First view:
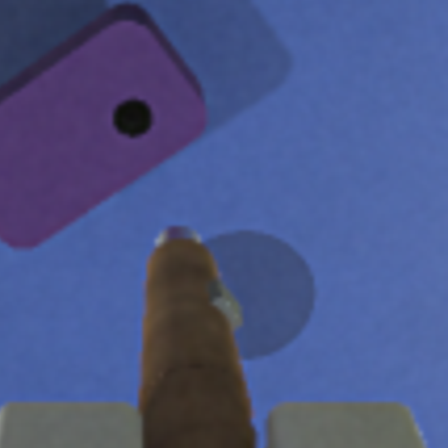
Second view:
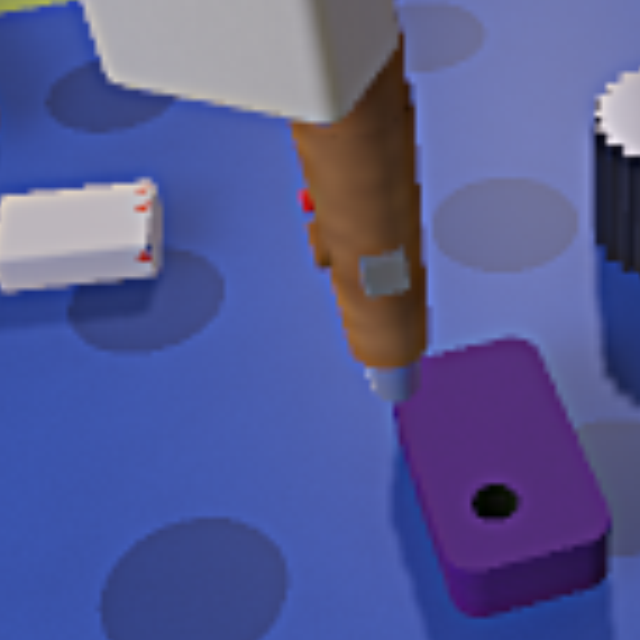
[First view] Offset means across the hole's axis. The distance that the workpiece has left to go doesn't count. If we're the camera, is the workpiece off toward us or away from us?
away from us
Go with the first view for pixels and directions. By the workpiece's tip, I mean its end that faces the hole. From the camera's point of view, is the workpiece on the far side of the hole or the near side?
The far side
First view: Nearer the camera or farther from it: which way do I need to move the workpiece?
Nearer the camera.
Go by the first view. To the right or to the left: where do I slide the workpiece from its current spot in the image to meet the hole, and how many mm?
To the left, 5.1 mm
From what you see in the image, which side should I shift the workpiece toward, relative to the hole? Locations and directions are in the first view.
The left
